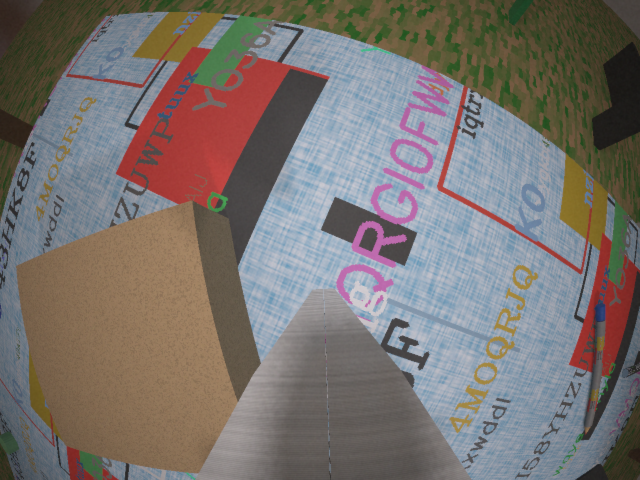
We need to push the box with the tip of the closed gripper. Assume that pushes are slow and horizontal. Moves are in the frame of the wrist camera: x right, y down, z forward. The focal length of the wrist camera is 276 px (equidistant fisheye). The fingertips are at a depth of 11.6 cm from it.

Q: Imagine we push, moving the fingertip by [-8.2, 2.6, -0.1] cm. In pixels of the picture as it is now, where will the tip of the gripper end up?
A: [157, 339]

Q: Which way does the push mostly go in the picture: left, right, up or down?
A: left

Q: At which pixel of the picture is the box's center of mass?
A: [122, 352]

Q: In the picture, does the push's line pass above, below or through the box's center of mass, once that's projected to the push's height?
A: Through it

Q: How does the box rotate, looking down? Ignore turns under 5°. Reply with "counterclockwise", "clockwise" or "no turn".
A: no turn

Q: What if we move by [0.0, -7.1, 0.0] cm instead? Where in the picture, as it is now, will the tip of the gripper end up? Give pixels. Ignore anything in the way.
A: [323, 131]

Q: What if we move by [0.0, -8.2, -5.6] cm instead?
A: [325, 22]
